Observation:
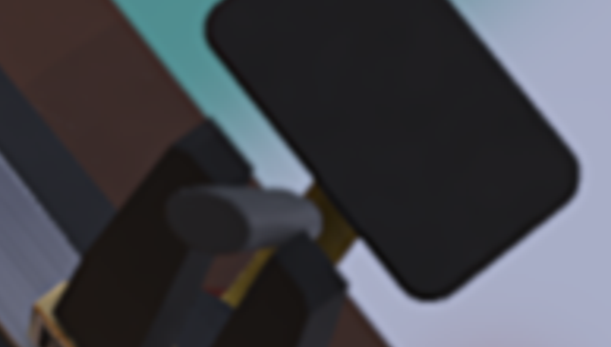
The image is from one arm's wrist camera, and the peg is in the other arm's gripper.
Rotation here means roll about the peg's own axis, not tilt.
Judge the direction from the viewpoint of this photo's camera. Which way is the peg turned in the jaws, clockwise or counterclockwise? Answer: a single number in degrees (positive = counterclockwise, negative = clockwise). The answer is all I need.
28
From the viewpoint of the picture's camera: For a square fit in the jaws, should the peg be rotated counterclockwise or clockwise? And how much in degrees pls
28° clockwise
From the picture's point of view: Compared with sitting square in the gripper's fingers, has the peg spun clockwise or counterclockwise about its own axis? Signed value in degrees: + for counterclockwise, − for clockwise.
28
